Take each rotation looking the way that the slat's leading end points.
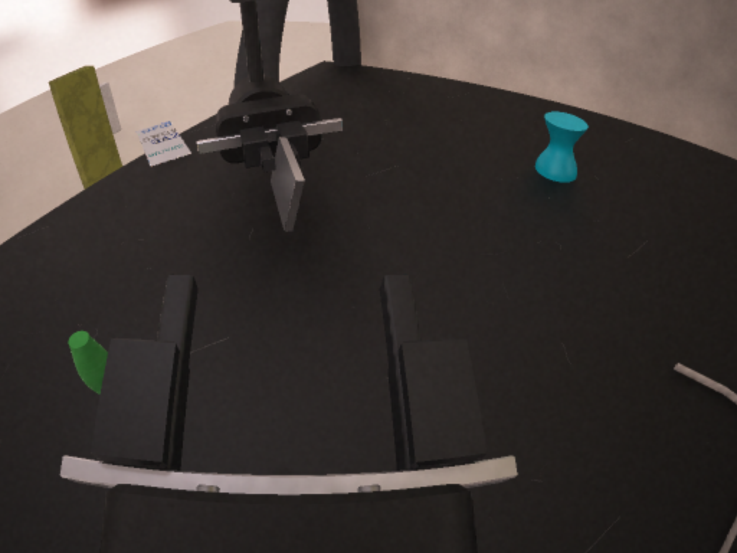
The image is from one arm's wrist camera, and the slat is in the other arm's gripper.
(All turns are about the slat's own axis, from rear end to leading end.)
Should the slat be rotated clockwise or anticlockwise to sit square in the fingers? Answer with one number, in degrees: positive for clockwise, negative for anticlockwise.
+17
